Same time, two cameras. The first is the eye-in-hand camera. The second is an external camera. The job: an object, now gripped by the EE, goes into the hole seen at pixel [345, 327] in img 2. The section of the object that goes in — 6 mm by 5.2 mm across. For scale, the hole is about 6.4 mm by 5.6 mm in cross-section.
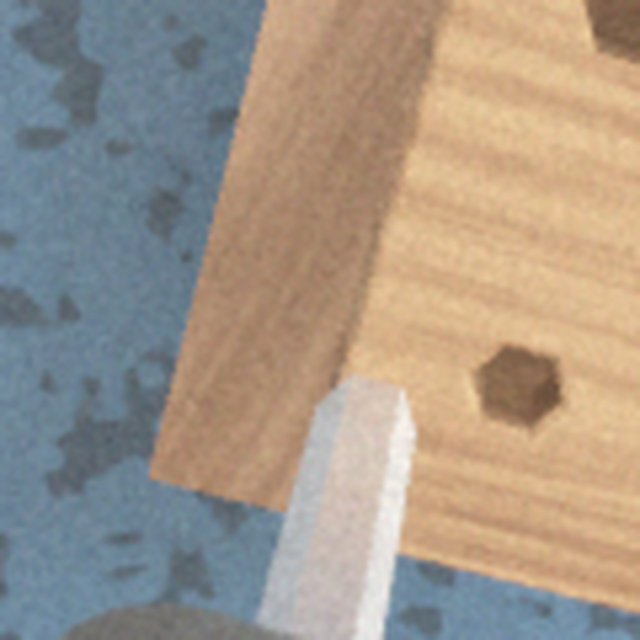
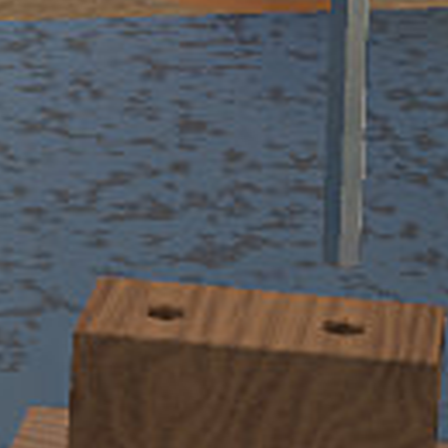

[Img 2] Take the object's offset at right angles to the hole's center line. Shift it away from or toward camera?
Away
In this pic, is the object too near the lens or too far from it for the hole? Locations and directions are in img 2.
Too near
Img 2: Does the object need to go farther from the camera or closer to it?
Farther from the camera, by 9.5 mm.
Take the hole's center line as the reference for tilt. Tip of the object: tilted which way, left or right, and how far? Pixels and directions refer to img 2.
2° to the right
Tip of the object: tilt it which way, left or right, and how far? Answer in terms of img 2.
2° to the left
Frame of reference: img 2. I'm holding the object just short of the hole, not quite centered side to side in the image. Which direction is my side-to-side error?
Leftward.
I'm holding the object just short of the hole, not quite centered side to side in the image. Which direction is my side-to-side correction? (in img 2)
Rightward.
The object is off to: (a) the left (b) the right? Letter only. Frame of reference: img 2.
a
